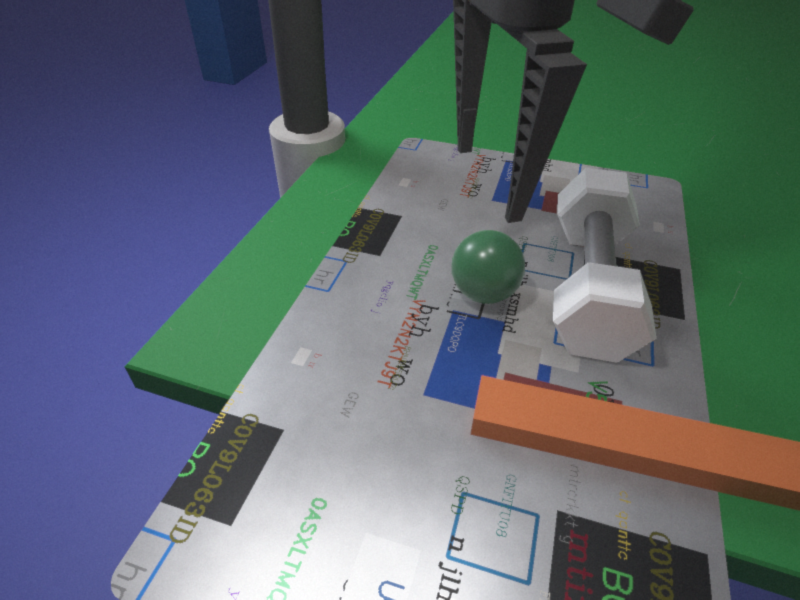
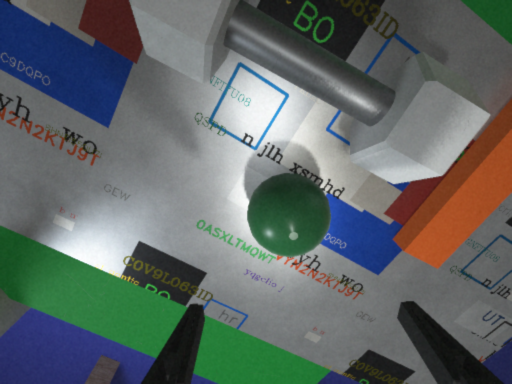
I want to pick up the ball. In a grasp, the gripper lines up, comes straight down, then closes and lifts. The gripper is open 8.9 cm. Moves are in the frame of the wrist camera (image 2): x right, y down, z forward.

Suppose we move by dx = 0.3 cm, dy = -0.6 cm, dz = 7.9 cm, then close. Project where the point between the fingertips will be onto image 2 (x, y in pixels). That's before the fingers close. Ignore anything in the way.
[286, 255]

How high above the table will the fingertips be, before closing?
3.3 cm

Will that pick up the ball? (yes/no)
no

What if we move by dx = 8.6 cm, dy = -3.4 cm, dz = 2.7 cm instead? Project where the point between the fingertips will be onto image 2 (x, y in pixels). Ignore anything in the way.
[445, 227]

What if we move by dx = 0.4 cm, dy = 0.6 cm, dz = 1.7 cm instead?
[303, 307]

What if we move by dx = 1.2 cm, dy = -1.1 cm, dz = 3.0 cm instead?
[312, 268]

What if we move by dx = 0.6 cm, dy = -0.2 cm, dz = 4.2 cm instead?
[298, 277]
